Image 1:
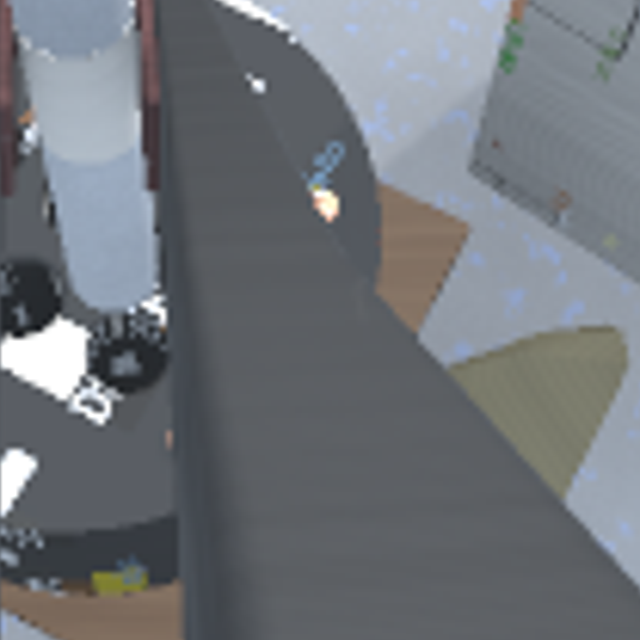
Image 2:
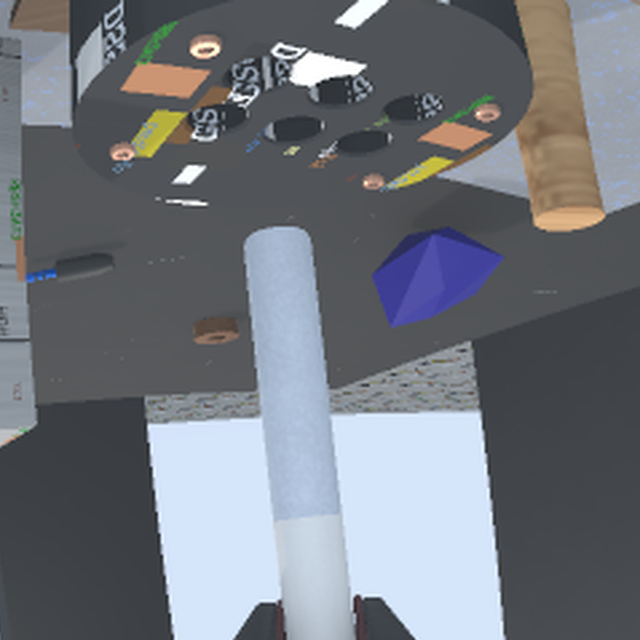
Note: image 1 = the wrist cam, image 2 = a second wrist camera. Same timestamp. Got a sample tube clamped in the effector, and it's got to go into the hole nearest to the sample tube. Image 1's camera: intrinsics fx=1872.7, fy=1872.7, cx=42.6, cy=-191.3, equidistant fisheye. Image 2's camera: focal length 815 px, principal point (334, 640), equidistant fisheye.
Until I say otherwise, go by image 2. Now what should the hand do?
It's lined up and straight, so push it straight in.

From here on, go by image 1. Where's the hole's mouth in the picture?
(126, 352)

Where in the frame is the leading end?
(114, 273)

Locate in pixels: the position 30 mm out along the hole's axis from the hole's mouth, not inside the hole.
(111, 270)

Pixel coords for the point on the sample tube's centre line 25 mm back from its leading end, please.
(100, 186)

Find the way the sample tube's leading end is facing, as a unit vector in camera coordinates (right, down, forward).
[0.09, 0.56, 0.82]

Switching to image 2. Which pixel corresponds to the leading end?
(276, 237)

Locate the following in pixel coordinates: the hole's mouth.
(260, 76)

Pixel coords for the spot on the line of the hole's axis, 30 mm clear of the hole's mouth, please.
(279, 246)

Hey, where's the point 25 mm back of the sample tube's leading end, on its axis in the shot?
(294, 400)

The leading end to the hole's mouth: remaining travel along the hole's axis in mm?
28 mm

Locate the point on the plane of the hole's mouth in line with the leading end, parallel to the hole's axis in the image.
(258, 77)

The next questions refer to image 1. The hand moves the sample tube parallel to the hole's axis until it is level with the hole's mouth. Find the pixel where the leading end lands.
(128, 350)
